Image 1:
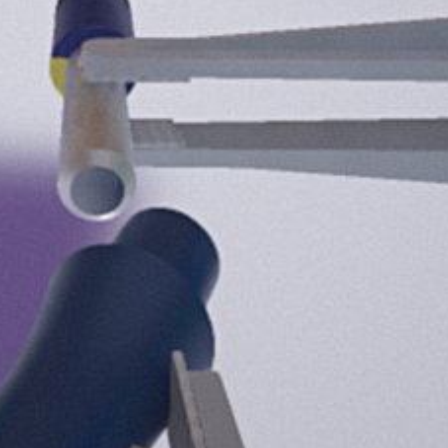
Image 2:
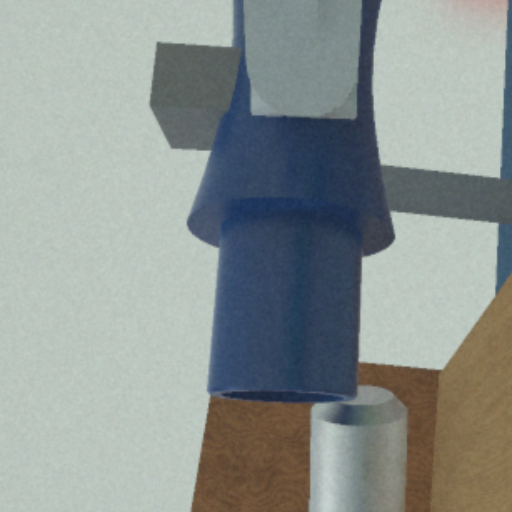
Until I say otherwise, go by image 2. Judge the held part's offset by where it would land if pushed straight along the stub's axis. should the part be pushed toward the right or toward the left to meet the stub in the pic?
toward the right

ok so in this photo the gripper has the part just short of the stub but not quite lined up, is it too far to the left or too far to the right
too far to the left

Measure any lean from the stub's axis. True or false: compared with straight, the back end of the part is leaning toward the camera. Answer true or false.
false

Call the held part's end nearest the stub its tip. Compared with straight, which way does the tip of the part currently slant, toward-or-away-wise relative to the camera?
Toward the camera

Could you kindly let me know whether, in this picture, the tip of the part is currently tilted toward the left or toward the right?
The tip is tilted toward the left.

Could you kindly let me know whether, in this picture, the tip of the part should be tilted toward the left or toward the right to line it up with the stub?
The tip should be tilted toward the right.

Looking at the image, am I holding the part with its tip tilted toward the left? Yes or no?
Yes

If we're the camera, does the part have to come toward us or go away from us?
away from us

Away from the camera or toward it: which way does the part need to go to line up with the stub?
away
